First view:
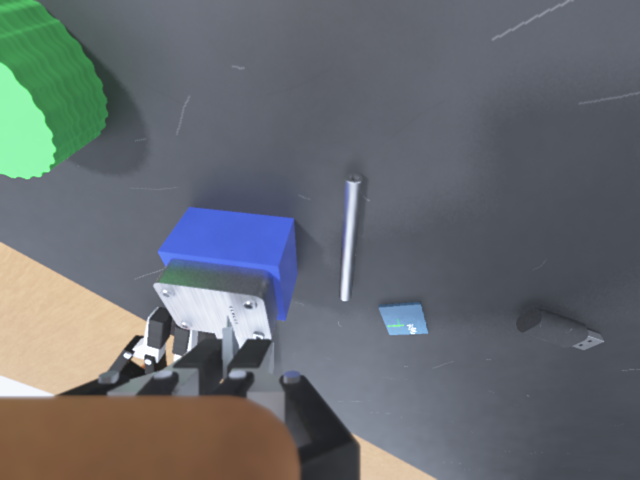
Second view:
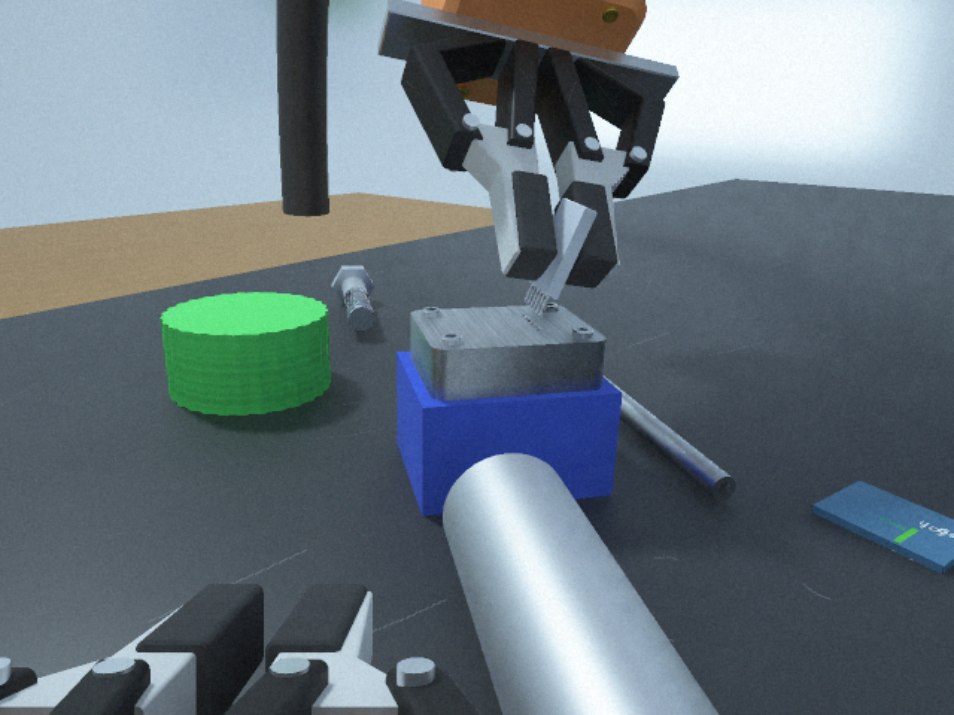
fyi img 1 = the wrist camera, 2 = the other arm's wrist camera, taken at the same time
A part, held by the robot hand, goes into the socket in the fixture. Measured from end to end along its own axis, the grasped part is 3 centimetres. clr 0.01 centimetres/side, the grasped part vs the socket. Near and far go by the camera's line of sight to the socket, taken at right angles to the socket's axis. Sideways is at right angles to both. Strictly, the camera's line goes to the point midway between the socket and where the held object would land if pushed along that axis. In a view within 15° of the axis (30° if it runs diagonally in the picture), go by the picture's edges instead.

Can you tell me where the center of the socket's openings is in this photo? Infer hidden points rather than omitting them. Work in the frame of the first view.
[233, 315]

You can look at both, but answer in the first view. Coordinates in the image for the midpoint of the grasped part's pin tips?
[230, 323]

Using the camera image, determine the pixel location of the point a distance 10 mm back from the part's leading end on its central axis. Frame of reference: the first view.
[231, 346]

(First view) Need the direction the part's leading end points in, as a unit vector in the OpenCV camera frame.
[-0.23, -0.71, 0.67]

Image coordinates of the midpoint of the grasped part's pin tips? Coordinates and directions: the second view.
[532, 308]

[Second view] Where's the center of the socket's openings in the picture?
[531, 322]

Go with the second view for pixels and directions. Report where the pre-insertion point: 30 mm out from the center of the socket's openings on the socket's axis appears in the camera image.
[537, 210]

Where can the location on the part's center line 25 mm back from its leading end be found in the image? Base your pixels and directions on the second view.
[571, 222]

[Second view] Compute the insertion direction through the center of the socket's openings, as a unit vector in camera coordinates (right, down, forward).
[-0.03, 0.94, 0.33]

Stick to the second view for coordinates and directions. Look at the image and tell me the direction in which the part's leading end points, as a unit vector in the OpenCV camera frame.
[-0.39, 0.89, 0.24]

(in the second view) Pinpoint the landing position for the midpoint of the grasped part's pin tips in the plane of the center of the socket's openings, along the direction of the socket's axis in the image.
[531, 322]

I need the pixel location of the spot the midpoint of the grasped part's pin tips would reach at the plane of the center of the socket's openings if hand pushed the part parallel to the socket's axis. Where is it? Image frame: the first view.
[233, 315]

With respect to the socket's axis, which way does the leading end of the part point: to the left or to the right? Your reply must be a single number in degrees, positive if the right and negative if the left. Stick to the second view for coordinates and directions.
-21

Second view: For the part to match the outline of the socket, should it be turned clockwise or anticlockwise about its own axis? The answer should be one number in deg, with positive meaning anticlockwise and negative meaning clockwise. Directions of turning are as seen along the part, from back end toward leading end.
0

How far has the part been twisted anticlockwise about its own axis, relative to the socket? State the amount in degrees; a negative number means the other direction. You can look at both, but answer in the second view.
0

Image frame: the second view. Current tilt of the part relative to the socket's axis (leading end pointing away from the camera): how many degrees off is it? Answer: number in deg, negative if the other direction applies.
-6
